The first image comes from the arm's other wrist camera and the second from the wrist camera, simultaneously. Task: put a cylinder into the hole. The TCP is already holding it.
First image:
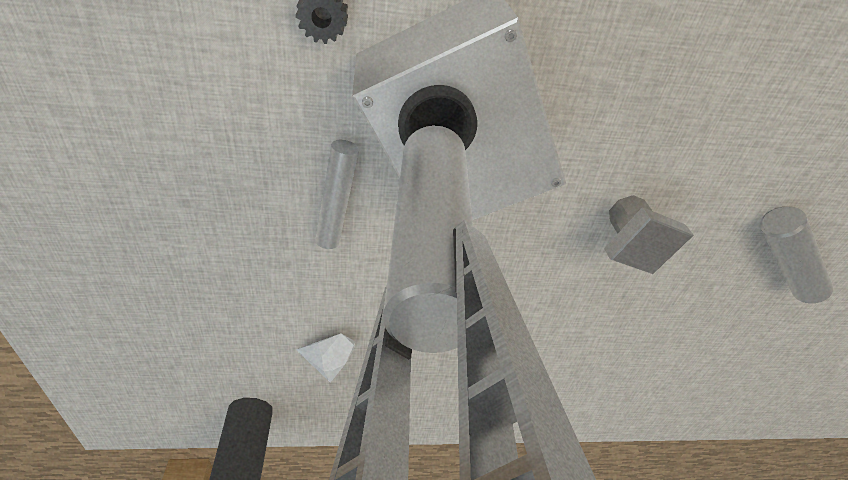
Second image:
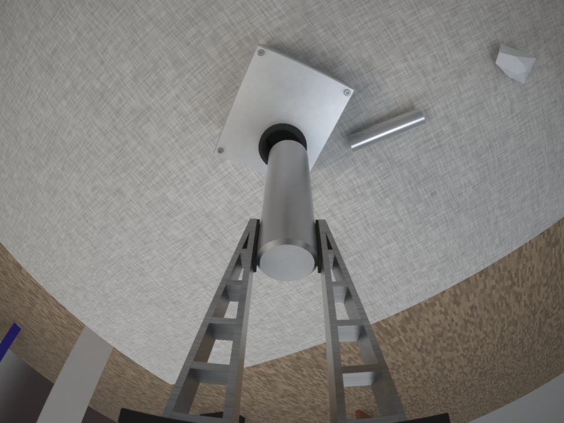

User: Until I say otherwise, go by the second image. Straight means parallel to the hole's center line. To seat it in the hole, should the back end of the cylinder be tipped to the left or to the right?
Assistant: left

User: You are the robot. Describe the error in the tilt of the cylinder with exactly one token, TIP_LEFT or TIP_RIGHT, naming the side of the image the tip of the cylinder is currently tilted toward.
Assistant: TIP_LEFT

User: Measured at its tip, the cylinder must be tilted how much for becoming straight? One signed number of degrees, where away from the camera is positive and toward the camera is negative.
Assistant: +6°
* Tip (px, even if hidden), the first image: (434,153)
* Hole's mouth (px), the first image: (438,127)
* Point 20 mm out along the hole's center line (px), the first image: (442,147)
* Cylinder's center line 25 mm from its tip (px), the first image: (434,179)
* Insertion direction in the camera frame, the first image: [-0.07, -0.65, 0.76]
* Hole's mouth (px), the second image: (282,148)
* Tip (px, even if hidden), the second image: (288,156)
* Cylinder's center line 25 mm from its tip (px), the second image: (288,172)
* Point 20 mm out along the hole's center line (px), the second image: (281,156)
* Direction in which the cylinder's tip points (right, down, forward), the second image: [0.02, -0.61, 0.79]
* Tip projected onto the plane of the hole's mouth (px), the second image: (288,148)
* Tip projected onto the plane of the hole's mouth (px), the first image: (431,134)

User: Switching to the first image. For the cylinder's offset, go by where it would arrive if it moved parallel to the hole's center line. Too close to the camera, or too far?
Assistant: Too far.

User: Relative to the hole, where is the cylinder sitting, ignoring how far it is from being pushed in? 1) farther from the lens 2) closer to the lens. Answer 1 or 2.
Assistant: 1
